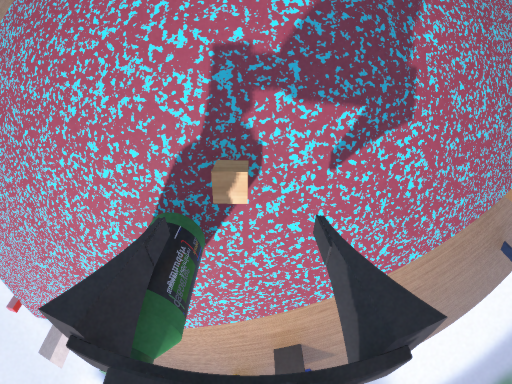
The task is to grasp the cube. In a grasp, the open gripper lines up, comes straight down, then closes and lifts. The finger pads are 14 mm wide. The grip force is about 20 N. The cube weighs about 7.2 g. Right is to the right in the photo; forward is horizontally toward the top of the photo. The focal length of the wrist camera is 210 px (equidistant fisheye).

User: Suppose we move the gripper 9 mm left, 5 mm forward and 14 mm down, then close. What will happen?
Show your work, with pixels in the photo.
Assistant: Open fingertips: [161, 207] and [296, 205]
Their height above the table: 27 mm
Way in: clear.
Between the pads: nothing. They close 4 mm short of it.
Answer: The fingers miss it, and close on air.

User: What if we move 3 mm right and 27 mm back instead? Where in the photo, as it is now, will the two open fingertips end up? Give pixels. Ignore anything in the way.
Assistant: [180, 256] and [312, 255]

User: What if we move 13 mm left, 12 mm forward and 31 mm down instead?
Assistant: [163, 188] and [288, 185]

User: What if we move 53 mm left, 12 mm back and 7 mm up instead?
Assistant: [106, 241] and [227, 248]

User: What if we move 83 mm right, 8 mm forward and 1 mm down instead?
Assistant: [301, 214] and [417, 207]

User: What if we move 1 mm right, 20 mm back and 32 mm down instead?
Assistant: [187, 223] and [302, 221]

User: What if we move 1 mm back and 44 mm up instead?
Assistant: [141, 279] and [335, 280]

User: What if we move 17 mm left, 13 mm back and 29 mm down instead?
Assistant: [163, 216] and [280, 215]
